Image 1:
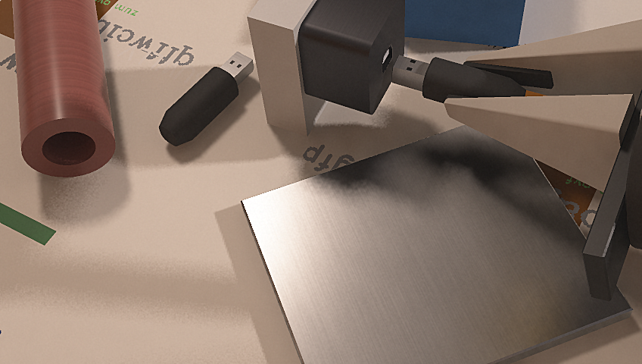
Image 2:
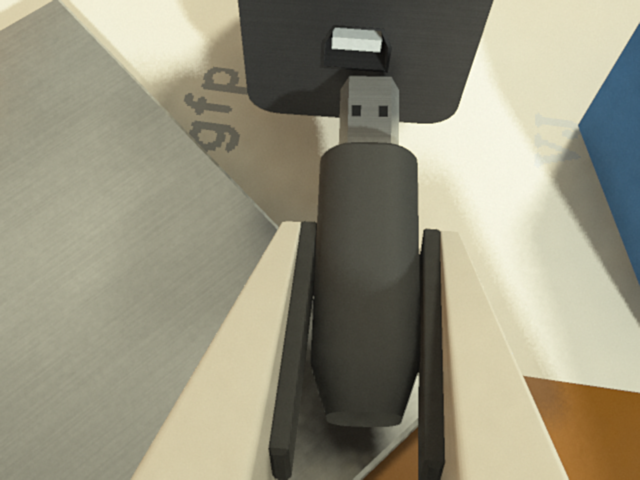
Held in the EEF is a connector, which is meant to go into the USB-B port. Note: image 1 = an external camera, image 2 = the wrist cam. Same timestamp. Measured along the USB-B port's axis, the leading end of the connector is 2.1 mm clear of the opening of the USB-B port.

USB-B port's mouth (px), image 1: [387, 58]
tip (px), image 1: [395, 67]
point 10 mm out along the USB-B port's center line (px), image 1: [414, 66]
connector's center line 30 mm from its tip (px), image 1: [478, 91]
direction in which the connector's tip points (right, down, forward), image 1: [-0.91, -0.31, 0.27]
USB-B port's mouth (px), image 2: [356, 49]
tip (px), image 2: [369, 91]
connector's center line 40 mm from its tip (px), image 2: [364, 377]
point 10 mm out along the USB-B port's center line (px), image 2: [352, 111]
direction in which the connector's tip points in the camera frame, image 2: [0.04, -0.91, 0.41]
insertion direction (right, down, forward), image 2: [0.07, -0.90, 0.43]
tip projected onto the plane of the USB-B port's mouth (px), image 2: [370, 79]
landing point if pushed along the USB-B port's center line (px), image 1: [389, 65]
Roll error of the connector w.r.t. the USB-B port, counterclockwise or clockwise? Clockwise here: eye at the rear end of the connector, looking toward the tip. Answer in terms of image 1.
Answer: counterclockwise
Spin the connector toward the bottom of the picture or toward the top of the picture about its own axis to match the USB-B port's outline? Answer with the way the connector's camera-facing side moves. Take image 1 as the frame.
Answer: up
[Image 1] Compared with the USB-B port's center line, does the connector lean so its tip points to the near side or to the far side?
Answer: near side
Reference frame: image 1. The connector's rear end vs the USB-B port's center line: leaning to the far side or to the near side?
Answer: far side
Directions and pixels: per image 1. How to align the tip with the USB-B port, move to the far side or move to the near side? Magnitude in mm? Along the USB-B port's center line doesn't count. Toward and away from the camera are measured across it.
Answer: near side, 6.1 mm
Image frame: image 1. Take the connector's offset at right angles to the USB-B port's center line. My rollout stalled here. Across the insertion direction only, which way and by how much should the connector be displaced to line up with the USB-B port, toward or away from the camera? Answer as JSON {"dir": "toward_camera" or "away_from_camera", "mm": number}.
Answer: {"dir": "toward_camera", "mm": 6.1}
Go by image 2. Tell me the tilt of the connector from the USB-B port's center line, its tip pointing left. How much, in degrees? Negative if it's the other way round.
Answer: 2
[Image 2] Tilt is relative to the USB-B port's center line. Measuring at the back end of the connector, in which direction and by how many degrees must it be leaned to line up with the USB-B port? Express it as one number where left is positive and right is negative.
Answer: +2°
